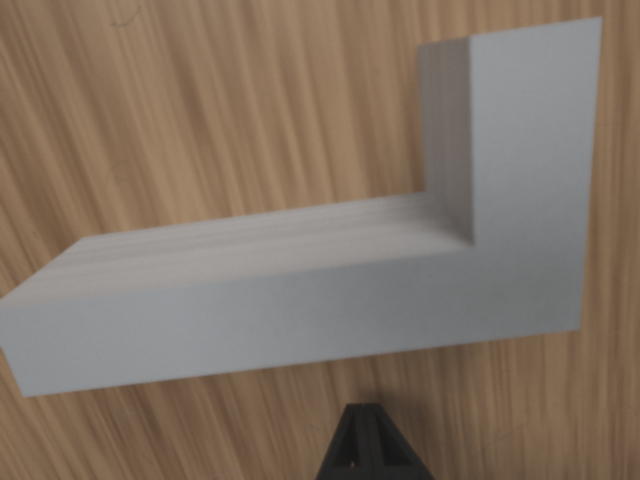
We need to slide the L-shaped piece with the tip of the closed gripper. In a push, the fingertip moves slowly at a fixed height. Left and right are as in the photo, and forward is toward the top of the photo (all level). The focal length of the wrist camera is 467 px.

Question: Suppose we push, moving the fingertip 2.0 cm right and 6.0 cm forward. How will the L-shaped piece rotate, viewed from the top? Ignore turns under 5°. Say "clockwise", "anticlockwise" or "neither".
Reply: anticlockwise

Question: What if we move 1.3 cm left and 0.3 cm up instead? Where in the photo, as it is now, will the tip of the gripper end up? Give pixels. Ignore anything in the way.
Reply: (308, 438)
